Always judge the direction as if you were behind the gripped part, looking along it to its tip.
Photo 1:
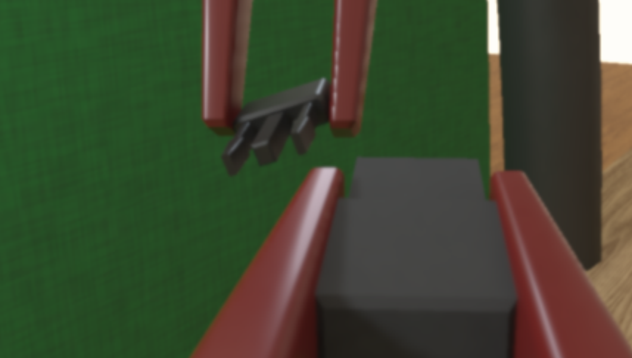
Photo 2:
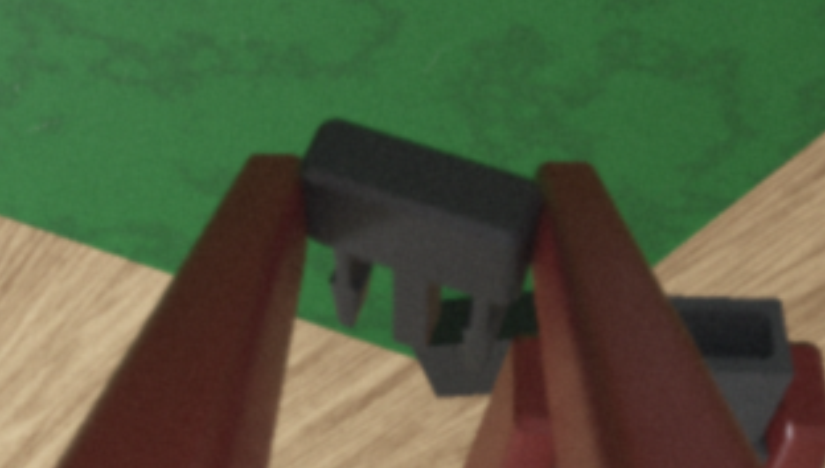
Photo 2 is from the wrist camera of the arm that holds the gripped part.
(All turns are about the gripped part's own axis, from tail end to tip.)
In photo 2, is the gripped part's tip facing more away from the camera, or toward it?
Away
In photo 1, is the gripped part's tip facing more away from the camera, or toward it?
Toward
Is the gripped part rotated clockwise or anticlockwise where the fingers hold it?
Clockwise
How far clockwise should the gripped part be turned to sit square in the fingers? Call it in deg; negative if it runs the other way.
-19
